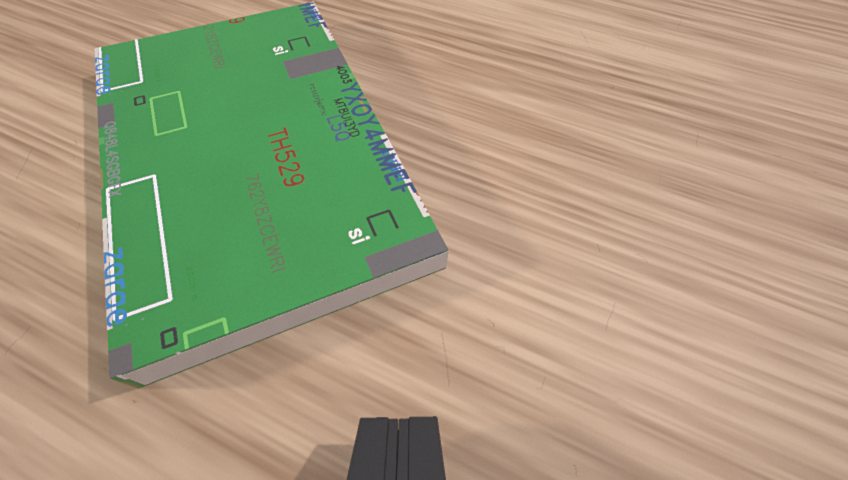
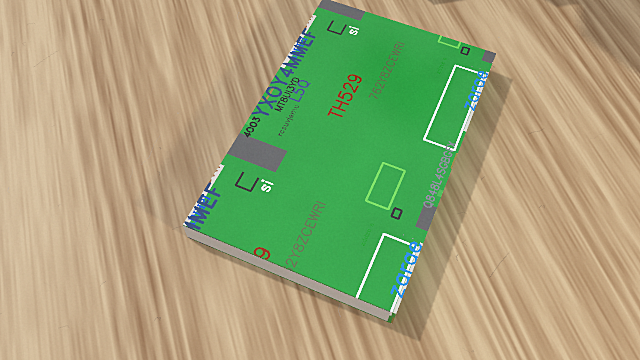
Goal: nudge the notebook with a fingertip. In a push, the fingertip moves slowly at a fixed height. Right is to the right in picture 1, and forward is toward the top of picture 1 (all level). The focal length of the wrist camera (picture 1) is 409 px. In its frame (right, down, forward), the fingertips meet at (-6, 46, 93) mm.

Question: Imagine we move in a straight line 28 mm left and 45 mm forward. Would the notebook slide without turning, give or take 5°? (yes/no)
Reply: yes

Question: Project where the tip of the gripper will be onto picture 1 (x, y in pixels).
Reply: (306, 263)

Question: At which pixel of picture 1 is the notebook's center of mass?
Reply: (248, 144)

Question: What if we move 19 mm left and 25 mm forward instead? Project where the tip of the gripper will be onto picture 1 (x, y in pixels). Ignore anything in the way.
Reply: (328, 334)
